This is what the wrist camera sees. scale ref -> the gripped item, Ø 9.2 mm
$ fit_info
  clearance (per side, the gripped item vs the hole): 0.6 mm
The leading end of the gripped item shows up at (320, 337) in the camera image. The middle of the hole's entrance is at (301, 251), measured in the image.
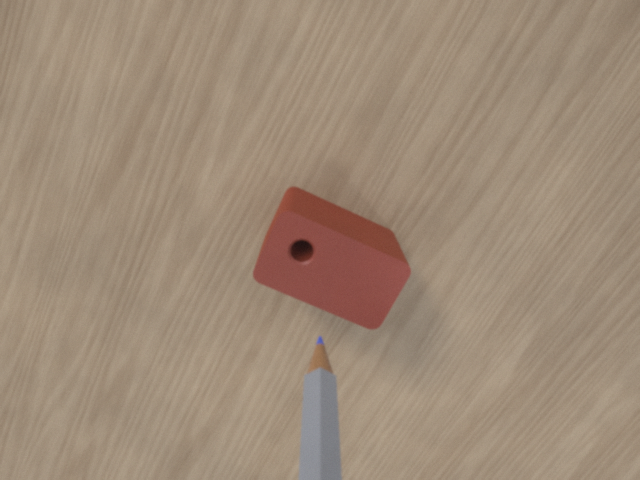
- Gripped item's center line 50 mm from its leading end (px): (320, 475)
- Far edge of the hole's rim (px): (301, 262)
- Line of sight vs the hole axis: 21°
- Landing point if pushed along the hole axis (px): (320, 251)
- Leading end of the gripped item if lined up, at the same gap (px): (292, 338)
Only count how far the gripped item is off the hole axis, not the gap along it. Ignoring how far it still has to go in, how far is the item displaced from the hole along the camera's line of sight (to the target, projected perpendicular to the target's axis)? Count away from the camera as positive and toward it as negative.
-1 mm
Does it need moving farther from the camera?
Yes.
